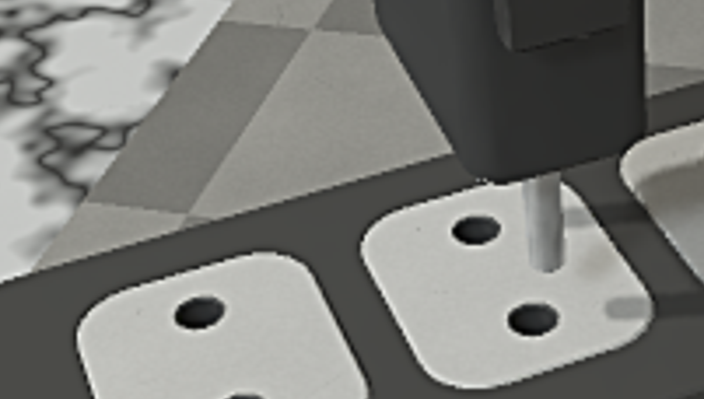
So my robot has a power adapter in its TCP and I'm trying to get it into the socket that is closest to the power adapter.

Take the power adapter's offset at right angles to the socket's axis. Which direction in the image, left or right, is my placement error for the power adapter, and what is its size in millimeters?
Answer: Right, 2.5 mm
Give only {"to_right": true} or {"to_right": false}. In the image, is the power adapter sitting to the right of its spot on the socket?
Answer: {"to_right": true}
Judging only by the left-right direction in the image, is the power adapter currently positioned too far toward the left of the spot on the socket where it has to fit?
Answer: No
